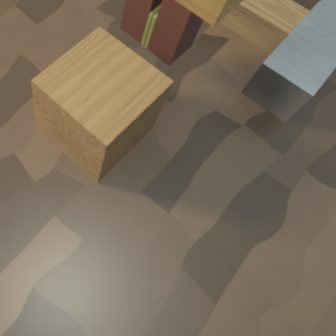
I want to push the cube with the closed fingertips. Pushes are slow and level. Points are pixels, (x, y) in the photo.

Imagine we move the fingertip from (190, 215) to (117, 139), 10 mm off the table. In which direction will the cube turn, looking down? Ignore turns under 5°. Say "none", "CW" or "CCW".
none
